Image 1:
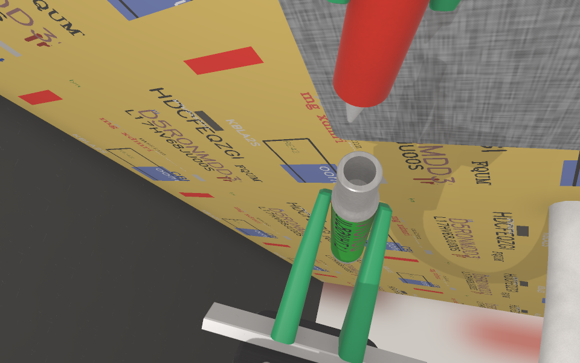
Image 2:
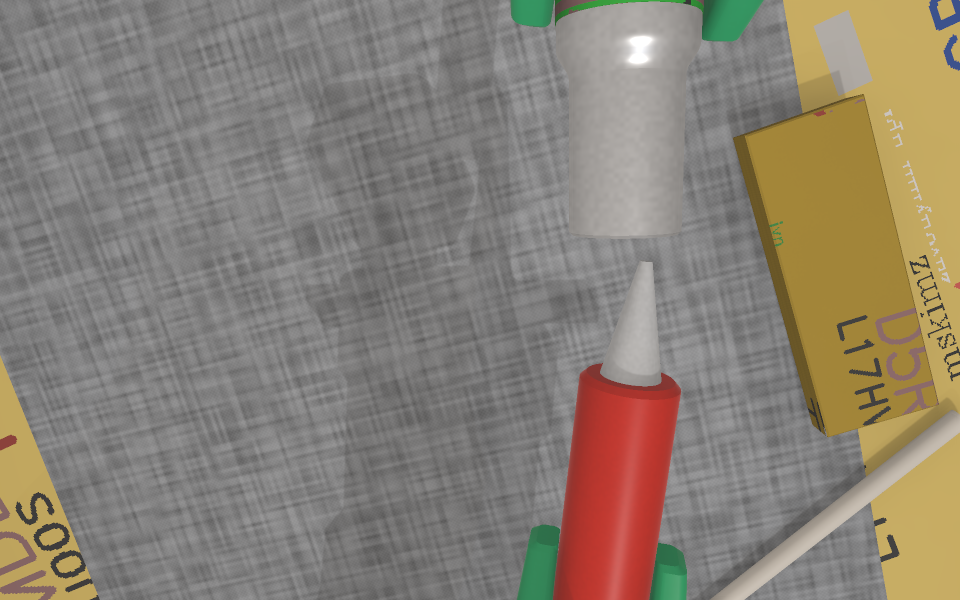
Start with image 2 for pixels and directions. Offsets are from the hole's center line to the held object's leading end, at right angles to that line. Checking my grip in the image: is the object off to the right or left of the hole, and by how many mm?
Right, 3.1 mm

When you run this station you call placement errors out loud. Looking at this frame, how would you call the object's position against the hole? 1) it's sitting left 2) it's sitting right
2

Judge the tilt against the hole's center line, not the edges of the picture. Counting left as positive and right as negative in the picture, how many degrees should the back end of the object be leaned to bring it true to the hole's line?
-6°

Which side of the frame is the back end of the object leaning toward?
Left

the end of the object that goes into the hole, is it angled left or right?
right

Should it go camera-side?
Yes.
